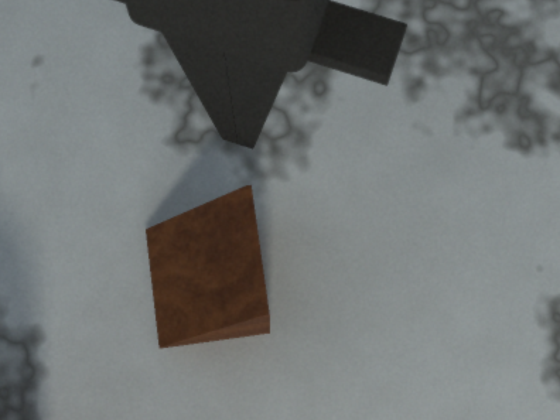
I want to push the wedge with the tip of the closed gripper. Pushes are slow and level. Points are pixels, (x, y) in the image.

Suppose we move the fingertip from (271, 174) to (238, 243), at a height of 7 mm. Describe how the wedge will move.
It slides along with almost no turn.
